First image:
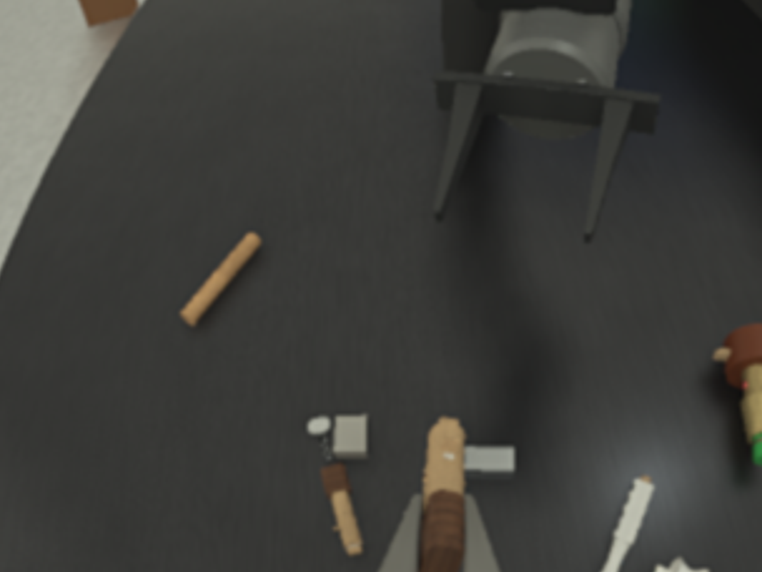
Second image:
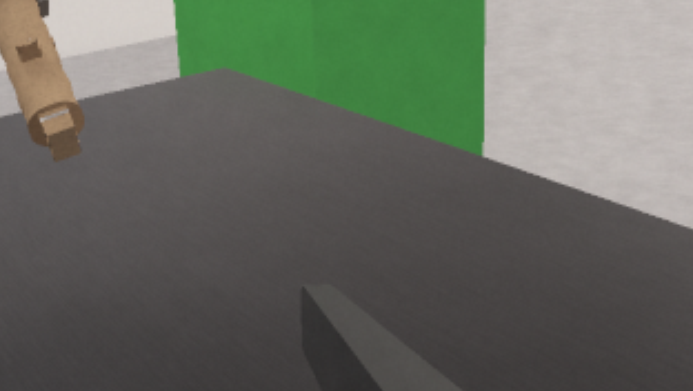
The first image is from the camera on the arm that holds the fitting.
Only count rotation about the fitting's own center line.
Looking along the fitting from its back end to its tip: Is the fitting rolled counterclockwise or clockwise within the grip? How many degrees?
Clockwise, 12 degrees

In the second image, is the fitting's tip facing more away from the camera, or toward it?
Toward

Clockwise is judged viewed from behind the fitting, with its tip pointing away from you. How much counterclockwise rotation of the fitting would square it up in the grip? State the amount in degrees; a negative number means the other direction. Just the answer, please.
12
